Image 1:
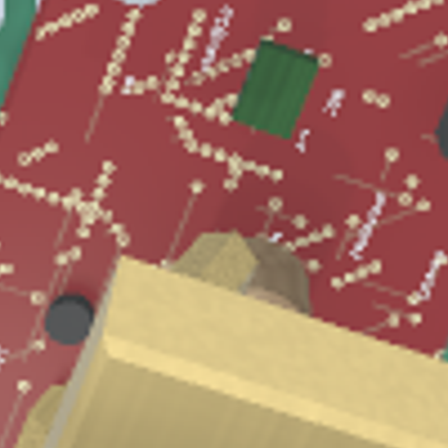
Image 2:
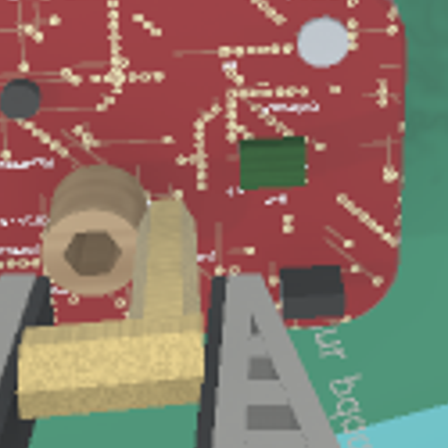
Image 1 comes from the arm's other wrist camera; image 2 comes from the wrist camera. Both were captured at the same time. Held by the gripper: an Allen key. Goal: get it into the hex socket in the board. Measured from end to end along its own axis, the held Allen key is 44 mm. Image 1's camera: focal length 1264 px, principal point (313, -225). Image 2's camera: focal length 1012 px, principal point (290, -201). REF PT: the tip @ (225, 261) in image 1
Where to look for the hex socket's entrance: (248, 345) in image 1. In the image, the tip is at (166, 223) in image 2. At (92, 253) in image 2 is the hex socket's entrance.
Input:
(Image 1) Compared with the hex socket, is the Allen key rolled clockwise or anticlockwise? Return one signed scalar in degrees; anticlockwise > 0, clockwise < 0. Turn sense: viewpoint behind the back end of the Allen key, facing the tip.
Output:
0.0
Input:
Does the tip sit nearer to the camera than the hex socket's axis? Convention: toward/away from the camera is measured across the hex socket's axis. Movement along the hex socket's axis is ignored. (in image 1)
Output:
Yes
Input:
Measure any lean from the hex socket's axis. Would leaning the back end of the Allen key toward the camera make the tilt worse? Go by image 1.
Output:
Yes
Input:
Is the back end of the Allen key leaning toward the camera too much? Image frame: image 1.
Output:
Yes
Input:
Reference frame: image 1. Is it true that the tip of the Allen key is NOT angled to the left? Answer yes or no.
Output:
yes
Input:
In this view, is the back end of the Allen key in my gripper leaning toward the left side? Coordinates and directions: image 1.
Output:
Yes
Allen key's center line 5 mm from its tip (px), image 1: (210, 280)
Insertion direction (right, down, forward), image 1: [-0.03, -0.19, 0.98]
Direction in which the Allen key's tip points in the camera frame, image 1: [0.27, -0.03, 0.96]
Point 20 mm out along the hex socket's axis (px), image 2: (75, 365)
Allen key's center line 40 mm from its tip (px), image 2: (163, 361)
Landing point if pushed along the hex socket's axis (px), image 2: (167, 208)
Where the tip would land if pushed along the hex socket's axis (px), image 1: (226, 245)
